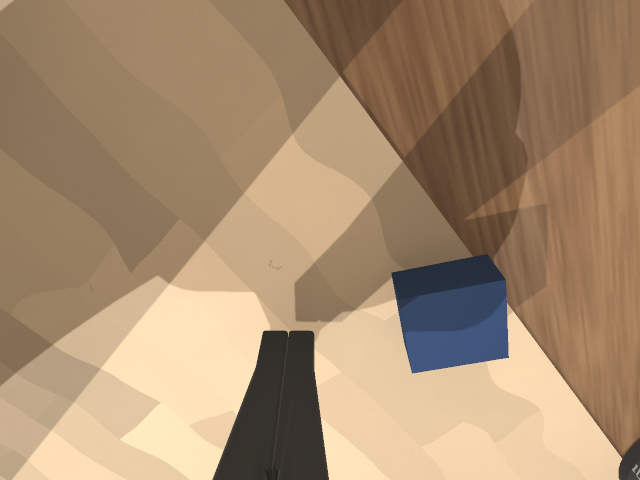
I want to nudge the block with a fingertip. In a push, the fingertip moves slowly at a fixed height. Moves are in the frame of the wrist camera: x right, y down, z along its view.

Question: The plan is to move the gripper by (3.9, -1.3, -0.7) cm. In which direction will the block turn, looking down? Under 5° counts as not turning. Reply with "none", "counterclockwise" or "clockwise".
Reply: clockwise

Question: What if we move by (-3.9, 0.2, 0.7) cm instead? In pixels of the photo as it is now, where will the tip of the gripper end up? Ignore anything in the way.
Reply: (168, 348)
